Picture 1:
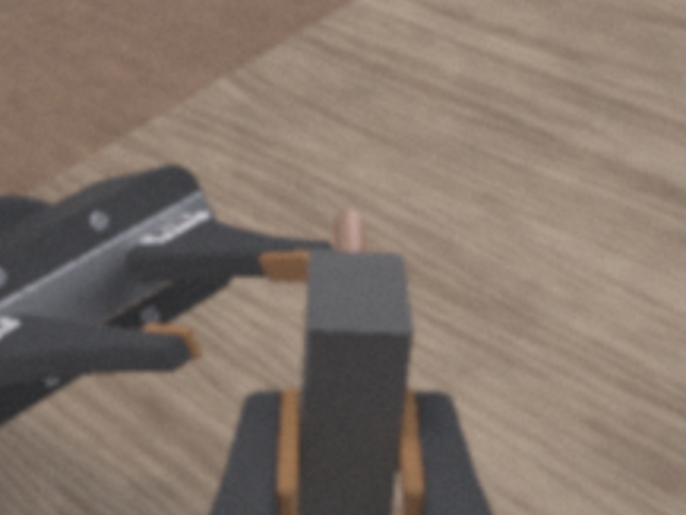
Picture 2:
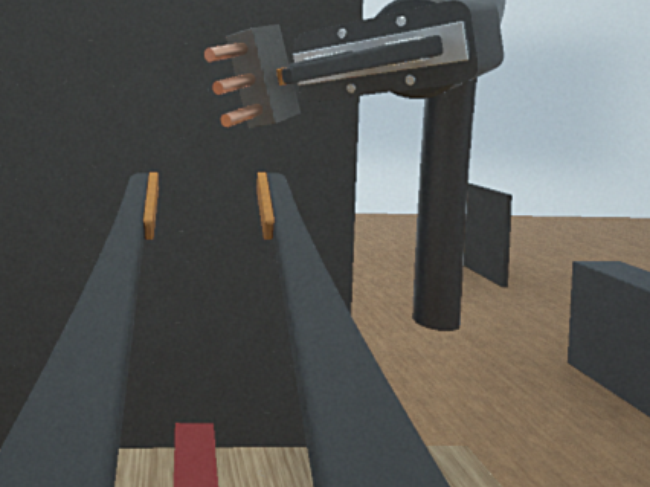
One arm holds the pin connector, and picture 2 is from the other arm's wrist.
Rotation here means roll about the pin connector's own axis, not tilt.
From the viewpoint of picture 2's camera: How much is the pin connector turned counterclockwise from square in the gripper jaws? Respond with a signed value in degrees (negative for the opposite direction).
4
